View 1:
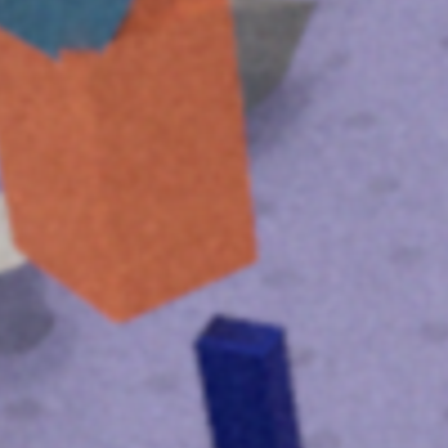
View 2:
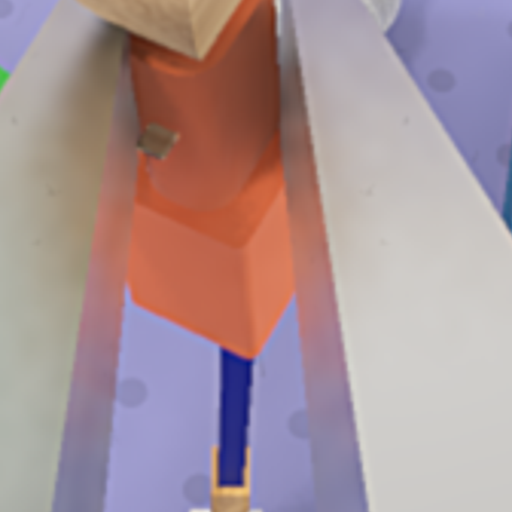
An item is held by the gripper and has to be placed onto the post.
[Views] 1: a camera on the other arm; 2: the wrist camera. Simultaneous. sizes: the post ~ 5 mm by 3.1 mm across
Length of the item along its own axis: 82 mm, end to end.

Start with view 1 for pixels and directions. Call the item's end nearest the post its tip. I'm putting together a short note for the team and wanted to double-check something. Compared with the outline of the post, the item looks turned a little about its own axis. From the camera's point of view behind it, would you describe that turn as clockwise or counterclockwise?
Clockwise
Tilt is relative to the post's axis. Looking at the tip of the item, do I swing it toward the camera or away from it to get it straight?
Away
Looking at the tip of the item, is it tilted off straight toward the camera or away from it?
Toward
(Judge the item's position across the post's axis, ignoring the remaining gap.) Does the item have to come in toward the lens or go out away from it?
in
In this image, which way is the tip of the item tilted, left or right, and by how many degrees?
Left, 2 degrees
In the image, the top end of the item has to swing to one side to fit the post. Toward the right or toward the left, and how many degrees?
Toward the left, 2°
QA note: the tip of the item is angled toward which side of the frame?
Left
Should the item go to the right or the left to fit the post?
It should go to the right.
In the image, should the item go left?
No
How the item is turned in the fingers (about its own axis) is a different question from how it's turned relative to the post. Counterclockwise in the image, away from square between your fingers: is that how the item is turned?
No
